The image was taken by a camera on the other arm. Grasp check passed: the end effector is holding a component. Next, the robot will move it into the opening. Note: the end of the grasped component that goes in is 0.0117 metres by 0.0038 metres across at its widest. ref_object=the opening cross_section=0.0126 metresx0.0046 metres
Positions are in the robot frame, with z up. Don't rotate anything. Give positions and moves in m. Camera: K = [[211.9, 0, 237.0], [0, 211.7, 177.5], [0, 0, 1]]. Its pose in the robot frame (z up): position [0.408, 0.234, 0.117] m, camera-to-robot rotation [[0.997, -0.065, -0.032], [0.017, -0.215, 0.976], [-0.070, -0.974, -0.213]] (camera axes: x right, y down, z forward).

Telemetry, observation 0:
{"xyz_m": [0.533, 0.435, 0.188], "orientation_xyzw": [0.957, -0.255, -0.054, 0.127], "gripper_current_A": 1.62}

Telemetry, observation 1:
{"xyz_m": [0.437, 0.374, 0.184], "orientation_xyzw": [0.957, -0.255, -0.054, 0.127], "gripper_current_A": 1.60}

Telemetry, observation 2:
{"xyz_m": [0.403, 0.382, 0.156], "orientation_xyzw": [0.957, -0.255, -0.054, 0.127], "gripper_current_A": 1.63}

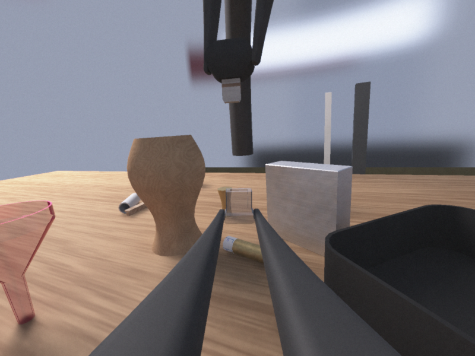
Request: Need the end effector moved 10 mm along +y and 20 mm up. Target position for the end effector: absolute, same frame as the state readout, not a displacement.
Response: [0.403, 0.392, 0.176]
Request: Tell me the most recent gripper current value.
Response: 1.63 A
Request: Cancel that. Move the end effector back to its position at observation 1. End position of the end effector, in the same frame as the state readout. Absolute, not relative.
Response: [0.437, 0.374, 0.184]
